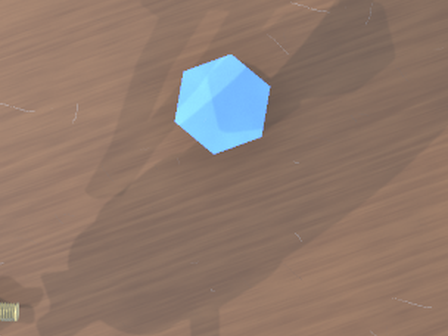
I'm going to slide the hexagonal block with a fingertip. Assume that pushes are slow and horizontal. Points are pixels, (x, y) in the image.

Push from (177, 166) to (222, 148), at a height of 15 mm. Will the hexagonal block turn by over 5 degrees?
Yes.
